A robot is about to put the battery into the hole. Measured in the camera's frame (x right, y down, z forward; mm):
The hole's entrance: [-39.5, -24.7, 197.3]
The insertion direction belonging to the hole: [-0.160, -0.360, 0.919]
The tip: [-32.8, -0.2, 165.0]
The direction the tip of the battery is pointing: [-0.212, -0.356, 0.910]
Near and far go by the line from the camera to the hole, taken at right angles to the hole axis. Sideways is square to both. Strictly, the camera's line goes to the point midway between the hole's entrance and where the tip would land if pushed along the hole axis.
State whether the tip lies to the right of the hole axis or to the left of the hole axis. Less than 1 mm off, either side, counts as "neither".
right
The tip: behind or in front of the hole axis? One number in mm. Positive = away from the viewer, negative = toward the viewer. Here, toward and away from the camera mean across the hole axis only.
11
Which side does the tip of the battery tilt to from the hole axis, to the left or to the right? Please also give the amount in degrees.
left, 3°
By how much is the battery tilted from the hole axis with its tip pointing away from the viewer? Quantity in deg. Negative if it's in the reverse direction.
0
